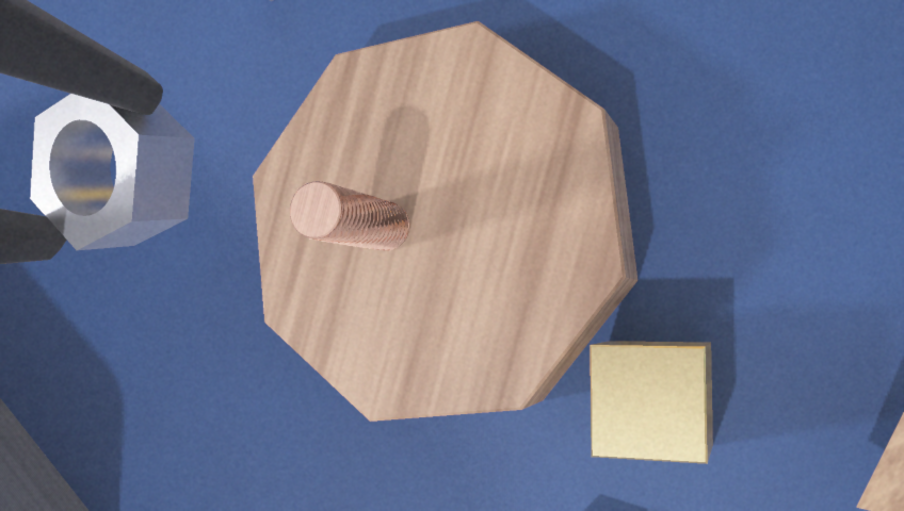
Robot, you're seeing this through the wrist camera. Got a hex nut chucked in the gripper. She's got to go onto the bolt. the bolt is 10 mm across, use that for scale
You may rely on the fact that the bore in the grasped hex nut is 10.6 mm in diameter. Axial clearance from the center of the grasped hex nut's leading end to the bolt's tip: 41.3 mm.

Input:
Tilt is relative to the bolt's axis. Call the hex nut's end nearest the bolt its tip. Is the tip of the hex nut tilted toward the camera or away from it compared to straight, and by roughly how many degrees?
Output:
Toward the camera, 5.1°

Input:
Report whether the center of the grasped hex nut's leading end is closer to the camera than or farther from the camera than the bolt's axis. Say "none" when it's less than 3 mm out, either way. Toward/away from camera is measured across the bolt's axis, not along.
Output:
none

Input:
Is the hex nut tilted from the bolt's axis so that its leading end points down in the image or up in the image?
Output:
Up

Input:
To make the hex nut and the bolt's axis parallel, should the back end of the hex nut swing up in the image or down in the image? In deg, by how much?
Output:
9.2° up

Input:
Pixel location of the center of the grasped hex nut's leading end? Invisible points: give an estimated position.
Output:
(142, 169)

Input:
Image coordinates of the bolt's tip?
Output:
(314, 209)

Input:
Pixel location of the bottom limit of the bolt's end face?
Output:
(307, 238)

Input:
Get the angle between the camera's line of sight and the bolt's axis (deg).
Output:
29.8

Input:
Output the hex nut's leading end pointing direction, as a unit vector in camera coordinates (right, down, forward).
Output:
[0.44, -0.08, 0.89]

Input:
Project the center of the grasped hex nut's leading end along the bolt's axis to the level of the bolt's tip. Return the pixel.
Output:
(313, 208)

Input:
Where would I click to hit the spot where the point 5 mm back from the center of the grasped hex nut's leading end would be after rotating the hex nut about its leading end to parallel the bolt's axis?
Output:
(111, 162)
